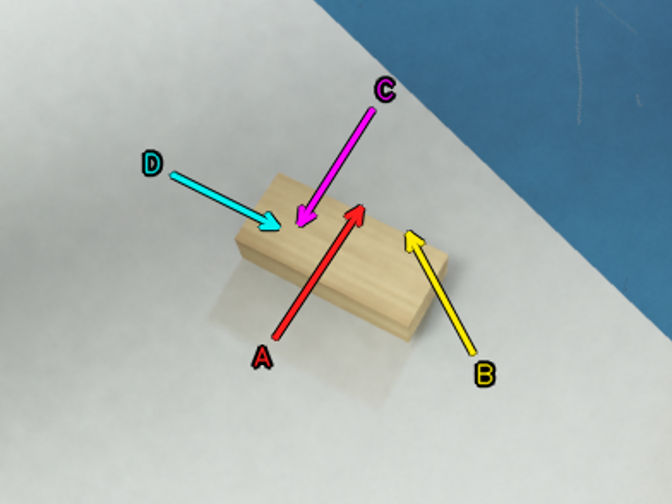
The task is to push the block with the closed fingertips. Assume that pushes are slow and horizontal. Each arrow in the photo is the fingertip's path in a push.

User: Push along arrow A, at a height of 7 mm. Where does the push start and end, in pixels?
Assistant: From [275, 337] to [360, 208]

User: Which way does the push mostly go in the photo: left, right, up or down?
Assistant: up

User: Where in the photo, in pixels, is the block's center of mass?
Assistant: [342, 256]

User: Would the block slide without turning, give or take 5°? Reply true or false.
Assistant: false
